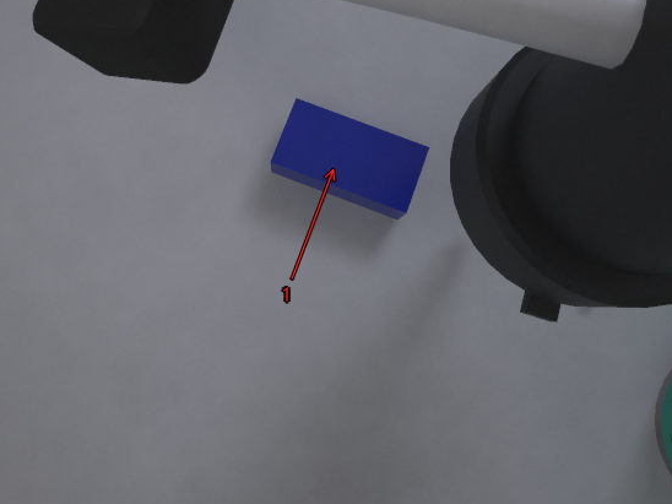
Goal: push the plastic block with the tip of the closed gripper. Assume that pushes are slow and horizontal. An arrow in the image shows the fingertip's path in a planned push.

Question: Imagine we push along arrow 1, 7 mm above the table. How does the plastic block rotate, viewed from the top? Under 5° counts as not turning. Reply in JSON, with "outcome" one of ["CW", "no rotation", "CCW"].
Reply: {"outcome": "CW"}
